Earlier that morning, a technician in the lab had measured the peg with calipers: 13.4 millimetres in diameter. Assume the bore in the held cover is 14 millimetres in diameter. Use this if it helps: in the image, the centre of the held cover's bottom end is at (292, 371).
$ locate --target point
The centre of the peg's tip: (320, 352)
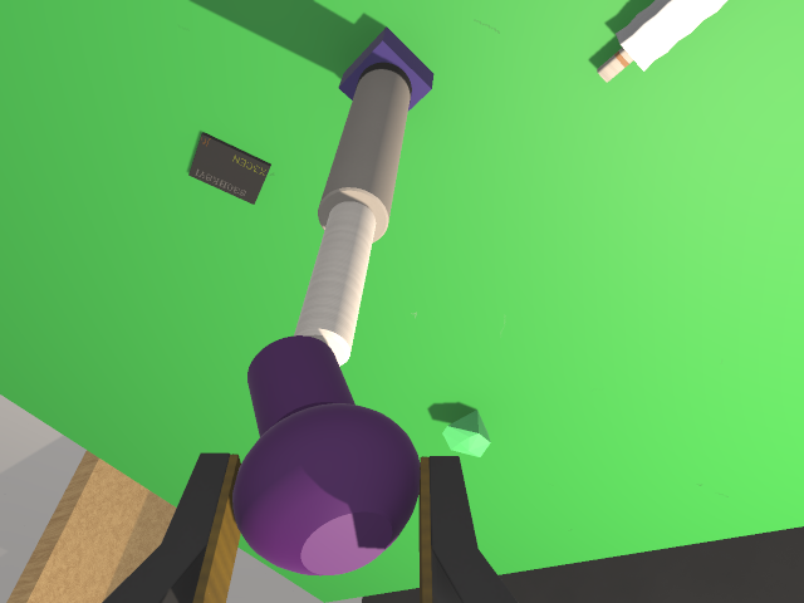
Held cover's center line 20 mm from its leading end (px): (313, 435)
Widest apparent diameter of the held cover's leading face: 91 px
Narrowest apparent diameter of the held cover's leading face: 68 px
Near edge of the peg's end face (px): (324, 336)
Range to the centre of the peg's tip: 14.3 cm
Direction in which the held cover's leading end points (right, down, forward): [-0.33, -0.54, 0.78]
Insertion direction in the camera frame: [0.09, -0.69, 0.72]
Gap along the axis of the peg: 6.4 mm
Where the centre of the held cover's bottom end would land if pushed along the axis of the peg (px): (298, 350)
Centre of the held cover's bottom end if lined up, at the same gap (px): (314, 374)
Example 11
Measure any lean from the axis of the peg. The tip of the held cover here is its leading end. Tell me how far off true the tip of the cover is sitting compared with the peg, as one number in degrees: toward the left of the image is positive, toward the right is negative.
21.0°
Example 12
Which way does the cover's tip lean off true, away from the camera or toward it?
Away
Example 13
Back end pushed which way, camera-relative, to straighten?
Away from the camera.
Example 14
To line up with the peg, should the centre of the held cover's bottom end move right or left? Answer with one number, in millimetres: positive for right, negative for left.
4.8
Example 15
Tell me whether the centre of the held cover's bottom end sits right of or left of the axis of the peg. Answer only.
Left
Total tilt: 26.0°
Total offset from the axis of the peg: 4.9 mm
